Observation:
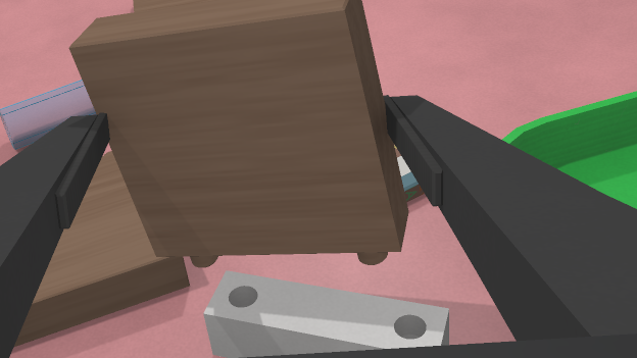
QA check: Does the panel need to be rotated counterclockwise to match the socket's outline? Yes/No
No
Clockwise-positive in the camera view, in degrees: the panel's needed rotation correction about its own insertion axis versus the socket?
5°
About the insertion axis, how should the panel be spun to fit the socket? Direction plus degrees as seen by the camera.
CW 5°
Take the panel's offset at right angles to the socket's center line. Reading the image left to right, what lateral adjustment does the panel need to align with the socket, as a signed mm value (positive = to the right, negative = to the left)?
+6.3 mm
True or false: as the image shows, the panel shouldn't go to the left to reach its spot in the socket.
True
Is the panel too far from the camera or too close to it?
Too far from the camera, by 3.2 mm.
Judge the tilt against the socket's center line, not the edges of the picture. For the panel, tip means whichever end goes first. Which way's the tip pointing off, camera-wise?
Toward the camera.
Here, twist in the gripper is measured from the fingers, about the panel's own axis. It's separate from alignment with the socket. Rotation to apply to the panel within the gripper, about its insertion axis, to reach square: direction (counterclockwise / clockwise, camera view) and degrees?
counterclockwise, 19°
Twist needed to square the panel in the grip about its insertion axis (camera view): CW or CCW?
CCW
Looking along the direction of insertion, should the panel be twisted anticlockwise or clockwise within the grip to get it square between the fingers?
anticlockwise
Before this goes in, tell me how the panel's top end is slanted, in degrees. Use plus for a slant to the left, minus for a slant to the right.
+8°
